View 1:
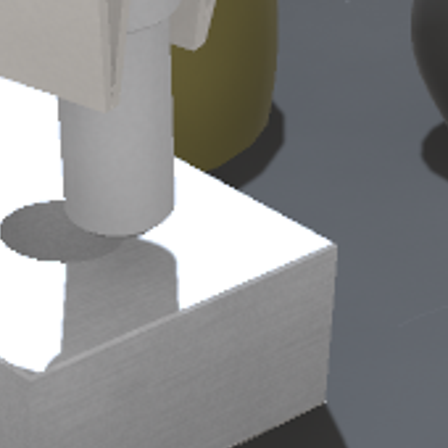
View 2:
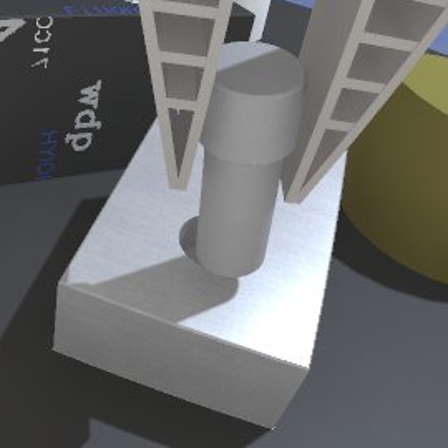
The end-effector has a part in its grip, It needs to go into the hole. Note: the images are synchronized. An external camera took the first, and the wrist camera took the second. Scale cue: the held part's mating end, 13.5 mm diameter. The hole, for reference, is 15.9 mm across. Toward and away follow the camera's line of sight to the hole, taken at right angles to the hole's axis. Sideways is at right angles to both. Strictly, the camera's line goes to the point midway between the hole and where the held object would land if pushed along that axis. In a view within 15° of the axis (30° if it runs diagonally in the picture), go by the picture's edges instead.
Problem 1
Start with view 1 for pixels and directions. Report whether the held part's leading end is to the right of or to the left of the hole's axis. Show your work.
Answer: Tip at [120, 216], hole at [62, 231]
Gap along the axis ≈ 3.6 mm
Pushed straight in, it lands at [119, 242]
Its miss has a component of 57.9 px right
Scale that way ≈ 8.09 px/mm
Offset = 57.9 / 8.09 = 7.2 mm
Answer: right
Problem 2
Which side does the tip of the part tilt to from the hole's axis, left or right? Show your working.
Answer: Tip at [120, 216]
10 mm back along its center line: [117, 147]
If it were straight, that would be at [122, 142]
The difference has a component of 5.2 px left
At about 8.35 px/mm, that's 5.2 / 8.35 = 0.6 mm
Its rear end leans asin(0.6 / 10) = 3° that way, so its tip points right
Answer: right
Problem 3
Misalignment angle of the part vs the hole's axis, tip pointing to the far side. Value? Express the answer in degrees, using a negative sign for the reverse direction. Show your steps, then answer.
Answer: Tip at [120, 216]
10 mm back along its center line: [117, 147]
If it were straight, that would be at [122, 142]
The difference has a component of 4.3 px to the near side
At about 3.87 px/mm, that's 4.3 / 3.87 = 1.1 mm
Its rear end leans asin(1.1 / 10) = 6° that way, so its tip points to the far side
Answer: 6
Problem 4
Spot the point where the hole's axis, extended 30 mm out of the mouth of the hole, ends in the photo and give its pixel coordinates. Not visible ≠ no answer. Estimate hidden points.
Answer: [64, 3]
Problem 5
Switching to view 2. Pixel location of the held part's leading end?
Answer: [229, 257]
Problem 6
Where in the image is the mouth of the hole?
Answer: [216, 241]
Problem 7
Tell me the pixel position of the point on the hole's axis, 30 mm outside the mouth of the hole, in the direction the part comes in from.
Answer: [250, 125]
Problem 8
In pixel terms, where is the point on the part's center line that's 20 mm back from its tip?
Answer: [240, 180]
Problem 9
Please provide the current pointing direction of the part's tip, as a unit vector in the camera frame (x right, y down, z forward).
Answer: [0.04, 0.78, 0.63]
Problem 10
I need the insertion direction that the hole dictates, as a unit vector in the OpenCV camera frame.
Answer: [-0.09, 0.77, 0.63]
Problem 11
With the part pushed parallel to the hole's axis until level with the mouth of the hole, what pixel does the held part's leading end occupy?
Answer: [225, 269]
